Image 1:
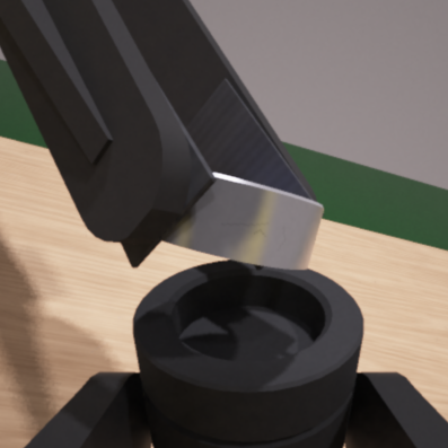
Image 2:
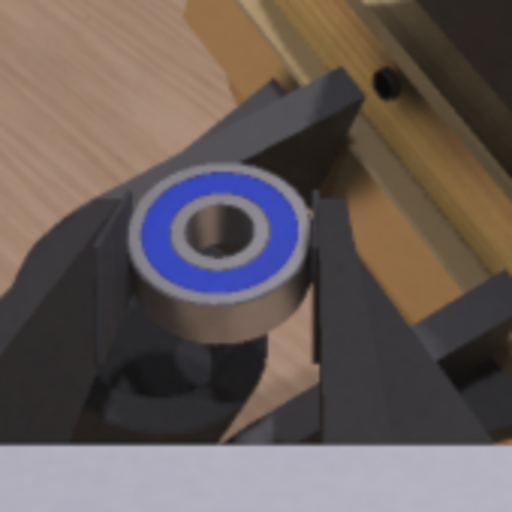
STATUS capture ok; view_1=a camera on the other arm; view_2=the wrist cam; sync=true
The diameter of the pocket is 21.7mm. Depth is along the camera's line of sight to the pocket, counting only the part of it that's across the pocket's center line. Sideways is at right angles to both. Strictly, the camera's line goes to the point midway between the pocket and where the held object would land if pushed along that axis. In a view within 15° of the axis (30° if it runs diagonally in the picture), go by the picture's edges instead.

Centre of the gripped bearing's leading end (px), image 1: (220, 244)
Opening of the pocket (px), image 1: (248, 305)
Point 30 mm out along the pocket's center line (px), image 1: (248, 63)
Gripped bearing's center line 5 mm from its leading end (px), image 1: (230, 202)
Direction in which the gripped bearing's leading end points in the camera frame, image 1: [-0.24, 0.96, 0.16]
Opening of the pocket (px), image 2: (145, 314)
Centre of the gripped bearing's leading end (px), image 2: (222, 269)
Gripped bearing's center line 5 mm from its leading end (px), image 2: (220, 242)
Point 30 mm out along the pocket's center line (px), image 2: (234, 158)
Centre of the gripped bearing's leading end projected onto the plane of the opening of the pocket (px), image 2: (189, 323)
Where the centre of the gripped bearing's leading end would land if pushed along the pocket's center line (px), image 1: (223, 324)
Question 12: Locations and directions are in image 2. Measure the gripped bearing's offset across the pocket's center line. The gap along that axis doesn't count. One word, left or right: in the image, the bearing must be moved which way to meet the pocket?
left
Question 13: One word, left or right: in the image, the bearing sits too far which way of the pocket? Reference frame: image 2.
right
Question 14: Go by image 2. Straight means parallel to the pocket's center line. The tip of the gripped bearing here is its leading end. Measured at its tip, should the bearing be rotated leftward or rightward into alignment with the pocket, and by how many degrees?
Leftward, 21°
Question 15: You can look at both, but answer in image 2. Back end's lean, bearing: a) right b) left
b
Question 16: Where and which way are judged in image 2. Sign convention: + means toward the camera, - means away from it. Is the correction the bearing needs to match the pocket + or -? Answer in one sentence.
The correction is +.
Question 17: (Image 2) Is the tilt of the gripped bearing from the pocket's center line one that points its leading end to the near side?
No
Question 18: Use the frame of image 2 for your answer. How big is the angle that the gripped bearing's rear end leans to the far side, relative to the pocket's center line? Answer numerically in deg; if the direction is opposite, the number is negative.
-9
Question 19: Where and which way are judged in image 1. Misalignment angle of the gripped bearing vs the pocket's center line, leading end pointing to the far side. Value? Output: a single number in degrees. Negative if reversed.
-18
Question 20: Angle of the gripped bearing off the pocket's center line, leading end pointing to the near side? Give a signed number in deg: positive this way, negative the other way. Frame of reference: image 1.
18
